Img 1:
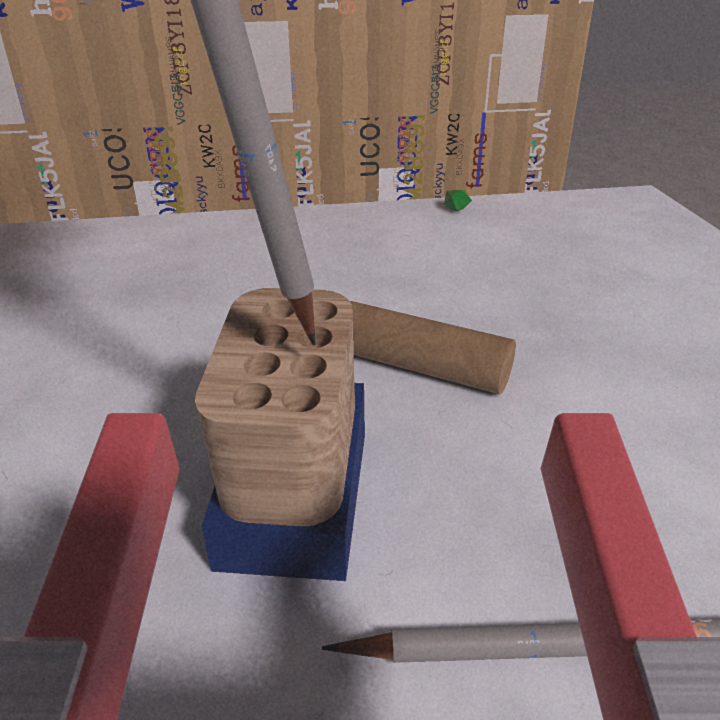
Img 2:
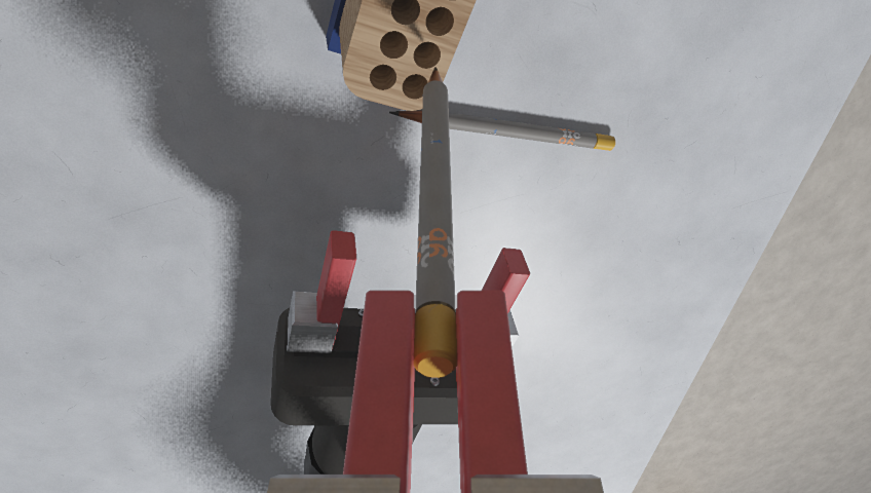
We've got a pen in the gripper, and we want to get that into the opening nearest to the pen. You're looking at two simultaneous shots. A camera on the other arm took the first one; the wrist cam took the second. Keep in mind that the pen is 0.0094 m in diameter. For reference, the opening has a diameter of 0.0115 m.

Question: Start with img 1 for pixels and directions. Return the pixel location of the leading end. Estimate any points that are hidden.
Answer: (313, 344)

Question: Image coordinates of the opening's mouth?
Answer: (308, 366)

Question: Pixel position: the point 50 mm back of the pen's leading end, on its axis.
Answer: (271, 196)

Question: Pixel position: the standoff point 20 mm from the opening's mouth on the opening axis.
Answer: (303, 314)

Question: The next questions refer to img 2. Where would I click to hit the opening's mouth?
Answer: (427, 55)

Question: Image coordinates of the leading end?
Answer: (435, 67)

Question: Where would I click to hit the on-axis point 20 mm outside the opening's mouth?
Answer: (434, 76)

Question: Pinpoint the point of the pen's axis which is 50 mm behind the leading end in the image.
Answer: (435, 132)

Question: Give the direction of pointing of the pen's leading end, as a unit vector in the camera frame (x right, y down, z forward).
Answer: [0.00, -0.67, 0.74]

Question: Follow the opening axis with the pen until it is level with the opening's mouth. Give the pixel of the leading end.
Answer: (432, 58)

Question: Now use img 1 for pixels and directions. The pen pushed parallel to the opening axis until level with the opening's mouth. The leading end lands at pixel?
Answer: (315, 367)

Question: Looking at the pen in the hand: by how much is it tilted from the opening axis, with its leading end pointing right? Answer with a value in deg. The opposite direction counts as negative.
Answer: 9.0

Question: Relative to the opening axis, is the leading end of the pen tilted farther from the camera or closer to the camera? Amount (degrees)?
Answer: farther, 1.4°

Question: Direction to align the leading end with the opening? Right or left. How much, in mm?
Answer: left, 2.2 mm

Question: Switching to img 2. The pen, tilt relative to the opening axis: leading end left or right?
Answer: right

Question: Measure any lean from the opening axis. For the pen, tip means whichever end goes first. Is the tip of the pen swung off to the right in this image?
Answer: Yes.
